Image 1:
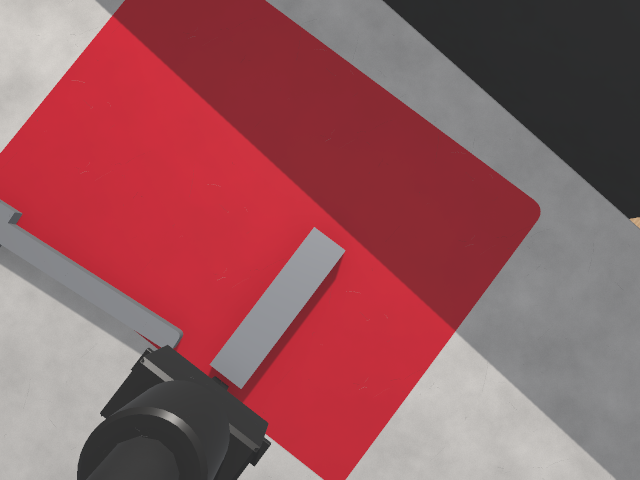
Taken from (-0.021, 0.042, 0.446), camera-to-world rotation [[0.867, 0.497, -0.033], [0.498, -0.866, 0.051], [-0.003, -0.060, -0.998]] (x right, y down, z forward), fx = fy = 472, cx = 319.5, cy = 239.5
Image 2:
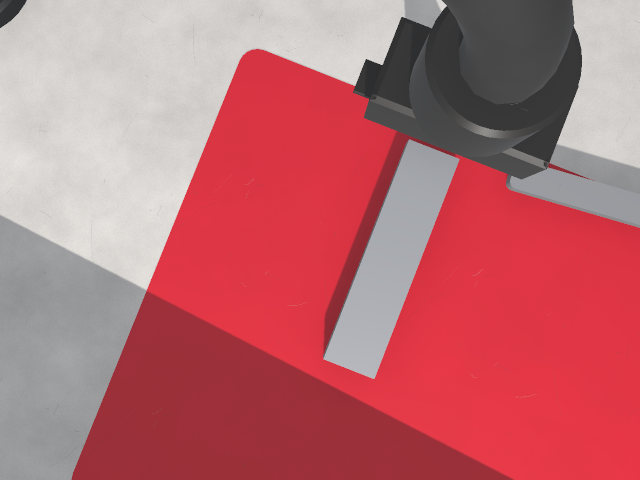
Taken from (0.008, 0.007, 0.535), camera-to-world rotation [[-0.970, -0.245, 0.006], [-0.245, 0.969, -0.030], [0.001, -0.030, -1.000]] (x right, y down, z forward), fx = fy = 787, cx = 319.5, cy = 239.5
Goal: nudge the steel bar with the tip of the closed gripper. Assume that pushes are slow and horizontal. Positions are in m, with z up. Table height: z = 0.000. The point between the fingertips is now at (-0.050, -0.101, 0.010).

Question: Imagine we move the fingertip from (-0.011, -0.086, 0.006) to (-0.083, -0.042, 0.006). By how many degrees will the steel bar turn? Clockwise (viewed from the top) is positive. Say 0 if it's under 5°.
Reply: 43

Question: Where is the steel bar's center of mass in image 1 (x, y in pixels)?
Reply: (279, 306)
